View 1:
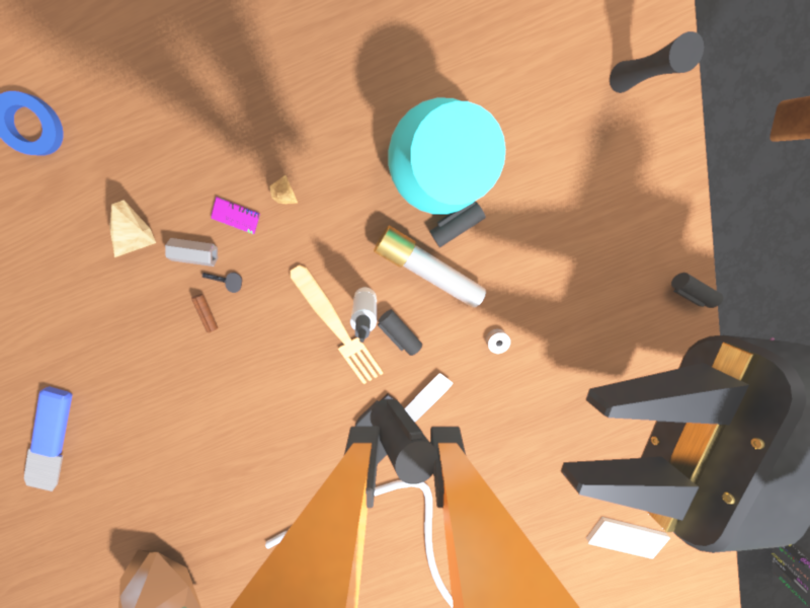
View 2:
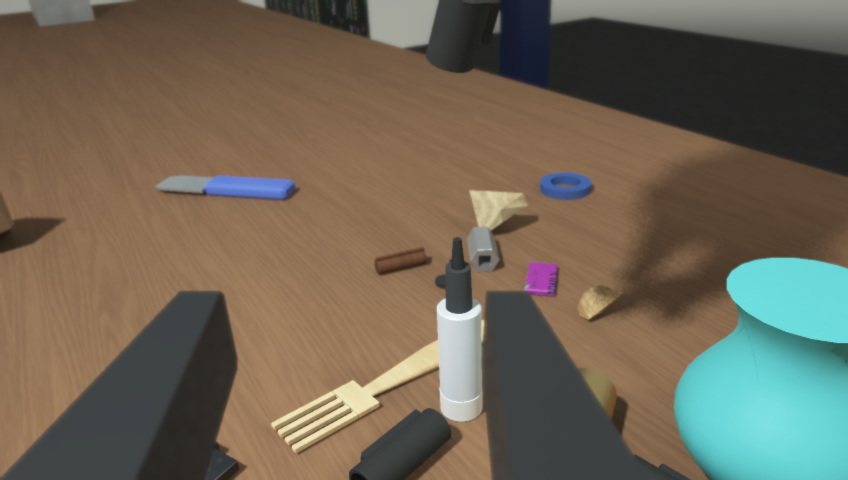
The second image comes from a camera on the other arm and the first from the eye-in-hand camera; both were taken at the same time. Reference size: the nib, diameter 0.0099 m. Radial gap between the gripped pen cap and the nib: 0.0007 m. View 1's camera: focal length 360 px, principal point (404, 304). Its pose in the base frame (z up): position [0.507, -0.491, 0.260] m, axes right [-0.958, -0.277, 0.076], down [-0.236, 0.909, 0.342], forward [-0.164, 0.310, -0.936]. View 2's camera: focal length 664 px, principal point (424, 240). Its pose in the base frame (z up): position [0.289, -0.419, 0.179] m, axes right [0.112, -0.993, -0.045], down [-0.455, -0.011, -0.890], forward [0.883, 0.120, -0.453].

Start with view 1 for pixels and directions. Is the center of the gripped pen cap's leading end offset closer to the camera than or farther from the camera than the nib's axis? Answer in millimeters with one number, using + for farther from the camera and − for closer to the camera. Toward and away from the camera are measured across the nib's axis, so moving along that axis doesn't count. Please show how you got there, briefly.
View 1: leading end at (386, 415), nib at (361, 340)
View 2: leading end at (449, 62), nib at (457, 239)
Let g be the gap along the axis, d the offset away from view 1's camera, and s the offset to the right in view 1
s ≈ 12.5 mm
In view 1 it looks 29.4 mm out along the axis: 0.44 g + 0.9 d - 0.06 s = 29.4
In view 2 it looks 50.3 mm out along the axis: 0.89 g - 0.07 d - 0.45 s = 50.3
Solving: g = 63.0 mm, d = 2.7 mm
So: 2.7
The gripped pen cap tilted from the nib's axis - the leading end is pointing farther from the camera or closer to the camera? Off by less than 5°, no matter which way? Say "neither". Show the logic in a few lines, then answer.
Leading end at (386, 415)
30 mm back along its center line: (409, 450)
If it were straight, that would be at (389, 472)
The difference has a component of 17.6 px closer to the camera
At about 2.41 px/mm, that's 17.6 / 2.41 = 7.3 mm
Its back end leans asin(7.3 / 30) = 14° that way, so its leading end points farther from the camera
So: Farther
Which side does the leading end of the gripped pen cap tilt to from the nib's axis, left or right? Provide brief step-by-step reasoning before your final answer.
Leading end at (386, 415)
30 mm back along its center line: (409, 450)
If it were straight, that would be at (389, 472)
The difference has a component of 19.6 px right
At about 3.03 px/mm, that's 19.6 / 3.03 = 6.5 mm
Its back end leans asin(6.5 / 30) = 13° that way, so its leading end points left
So: Left
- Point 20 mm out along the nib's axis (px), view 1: (360, 357)
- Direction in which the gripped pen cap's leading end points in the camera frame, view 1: [-0.30, -0.10, 0.95]
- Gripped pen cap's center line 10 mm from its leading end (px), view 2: (458, 28)
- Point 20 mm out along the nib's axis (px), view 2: (455, 185)
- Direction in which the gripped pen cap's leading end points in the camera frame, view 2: [-0.23, 0.77, 0.60]
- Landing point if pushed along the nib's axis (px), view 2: (454, 256)
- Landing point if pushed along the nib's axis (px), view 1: (383, 345)
